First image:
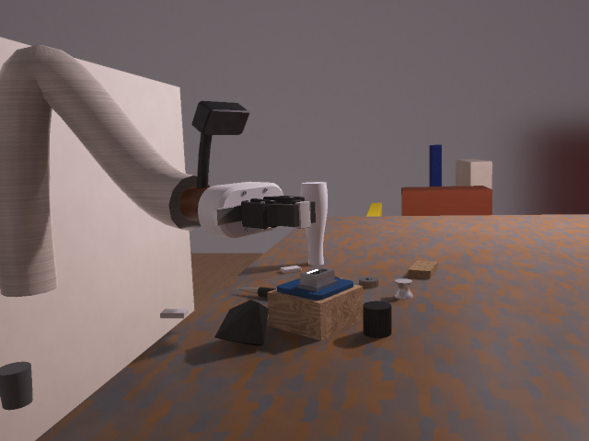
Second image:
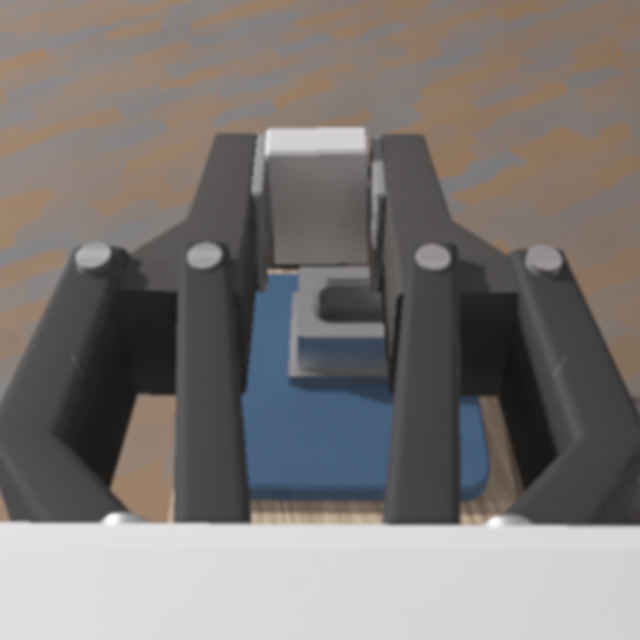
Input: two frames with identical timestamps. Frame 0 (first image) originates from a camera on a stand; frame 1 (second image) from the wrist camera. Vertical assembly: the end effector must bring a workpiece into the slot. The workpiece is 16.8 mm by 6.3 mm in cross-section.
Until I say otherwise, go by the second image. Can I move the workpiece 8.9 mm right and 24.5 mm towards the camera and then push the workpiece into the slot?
Not yet. That move goes the wrong way. Swing the workpiece's tail end 2.0° away from the camera, pivoting on its tip. Shift the workpiece 8.9 mm right and 24.5 mm away from the camera. Then guide it straight in.

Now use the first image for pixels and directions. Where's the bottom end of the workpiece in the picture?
(303, 227)

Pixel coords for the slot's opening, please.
(317, 271)

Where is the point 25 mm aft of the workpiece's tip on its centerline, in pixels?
(302, 204)

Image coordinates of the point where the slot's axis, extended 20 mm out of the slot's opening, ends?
(316, 252)

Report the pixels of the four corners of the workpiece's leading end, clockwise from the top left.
(296, 228), (306, 226), (310, 227), (300, 228)

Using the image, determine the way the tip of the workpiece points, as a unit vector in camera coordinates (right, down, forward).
[0.05, 0.99, 0.10]

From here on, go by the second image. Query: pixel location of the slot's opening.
(363, 300)

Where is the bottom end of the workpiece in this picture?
(321, 252)

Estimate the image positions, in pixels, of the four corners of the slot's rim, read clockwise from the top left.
(318, 282), (406, 282), (410, 319), (318, 318)

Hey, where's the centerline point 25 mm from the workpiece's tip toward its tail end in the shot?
(317, 150)

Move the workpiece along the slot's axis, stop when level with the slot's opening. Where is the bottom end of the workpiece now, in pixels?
(322, 392)

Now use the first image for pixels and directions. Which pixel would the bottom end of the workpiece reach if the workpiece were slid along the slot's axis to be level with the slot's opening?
(304, 266)
